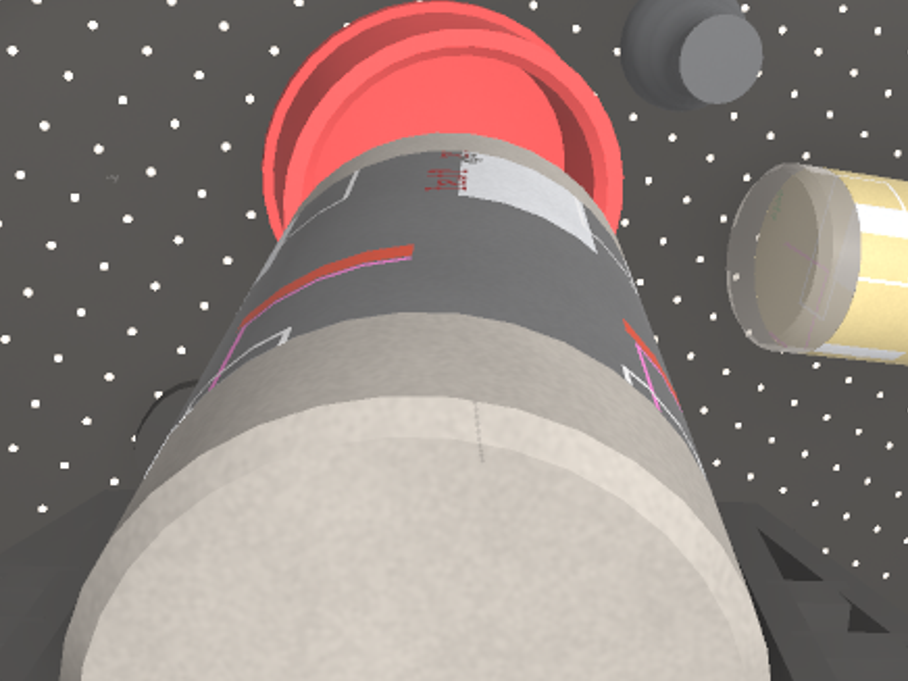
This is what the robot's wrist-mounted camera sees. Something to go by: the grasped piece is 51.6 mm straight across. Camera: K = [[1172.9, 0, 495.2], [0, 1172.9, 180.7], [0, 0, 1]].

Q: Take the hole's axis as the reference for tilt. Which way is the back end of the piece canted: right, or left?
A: It's canted left.
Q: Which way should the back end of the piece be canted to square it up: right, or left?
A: It should be canted right.
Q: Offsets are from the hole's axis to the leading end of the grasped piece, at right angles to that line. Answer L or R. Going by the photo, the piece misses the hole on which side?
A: L
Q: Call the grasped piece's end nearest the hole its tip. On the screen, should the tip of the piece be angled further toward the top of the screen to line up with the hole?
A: Yes
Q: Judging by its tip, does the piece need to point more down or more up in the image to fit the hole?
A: up
